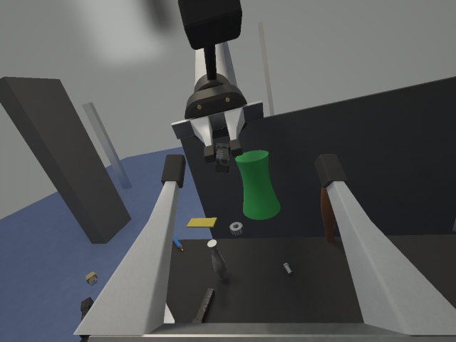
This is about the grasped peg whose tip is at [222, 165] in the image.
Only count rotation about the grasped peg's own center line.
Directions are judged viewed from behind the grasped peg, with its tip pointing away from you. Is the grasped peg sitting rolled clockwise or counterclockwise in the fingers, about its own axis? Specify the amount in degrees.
Counterclockwise, 18°
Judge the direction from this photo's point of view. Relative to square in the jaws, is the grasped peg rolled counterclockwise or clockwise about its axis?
Clockwise
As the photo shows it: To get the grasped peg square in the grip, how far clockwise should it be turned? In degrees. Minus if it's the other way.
-18
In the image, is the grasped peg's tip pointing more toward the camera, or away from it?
Toward
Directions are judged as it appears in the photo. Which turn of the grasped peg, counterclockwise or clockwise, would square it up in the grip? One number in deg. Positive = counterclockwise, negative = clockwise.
+18
